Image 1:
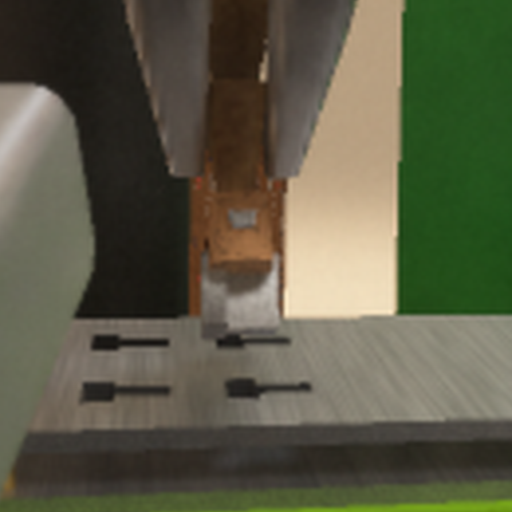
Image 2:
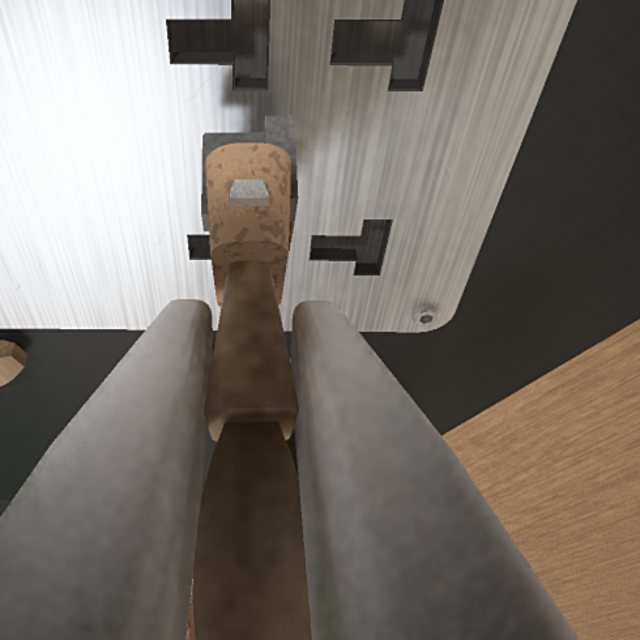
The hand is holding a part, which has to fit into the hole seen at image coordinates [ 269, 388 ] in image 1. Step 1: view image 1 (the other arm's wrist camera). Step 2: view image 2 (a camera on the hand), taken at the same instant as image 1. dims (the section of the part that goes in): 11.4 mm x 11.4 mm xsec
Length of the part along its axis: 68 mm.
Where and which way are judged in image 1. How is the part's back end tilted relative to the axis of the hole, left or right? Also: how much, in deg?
left, 2.8°
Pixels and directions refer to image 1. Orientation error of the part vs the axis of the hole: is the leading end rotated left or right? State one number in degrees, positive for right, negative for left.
+2.8
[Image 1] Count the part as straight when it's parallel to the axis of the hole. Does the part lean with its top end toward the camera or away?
away
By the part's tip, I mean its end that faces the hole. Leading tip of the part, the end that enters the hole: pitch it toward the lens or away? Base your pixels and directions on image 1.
Away
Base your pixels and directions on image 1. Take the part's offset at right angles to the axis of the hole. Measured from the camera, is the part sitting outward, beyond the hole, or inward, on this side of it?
Outward
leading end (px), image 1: (240, 332)
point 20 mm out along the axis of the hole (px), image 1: (271, 252)
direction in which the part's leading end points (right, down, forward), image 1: [0.07, 0.96, -0.28]
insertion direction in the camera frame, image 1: [-0.03, 1.00, 0.07]
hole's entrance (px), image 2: (218, 42)
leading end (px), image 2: (247, 142)
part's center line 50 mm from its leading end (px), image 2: (252, 552)
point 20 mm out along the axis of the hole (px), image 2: (210, 133)
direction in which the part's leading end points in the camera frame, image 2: [-0.01, -0.95, 0.32]
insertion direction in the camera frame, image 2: [0.01, -0.77, 0.64]
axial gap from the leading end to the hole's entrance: 6.3 mm
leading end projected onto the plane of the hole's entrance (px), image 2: (248, 116)
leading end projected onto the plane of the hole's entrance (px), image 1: (239, 373)
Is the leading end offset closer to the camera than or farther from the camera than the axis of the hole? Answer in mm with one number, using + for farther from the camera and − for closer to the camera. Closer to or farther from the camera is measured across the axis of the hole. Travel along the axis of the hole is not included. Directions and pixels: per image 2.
+9.7
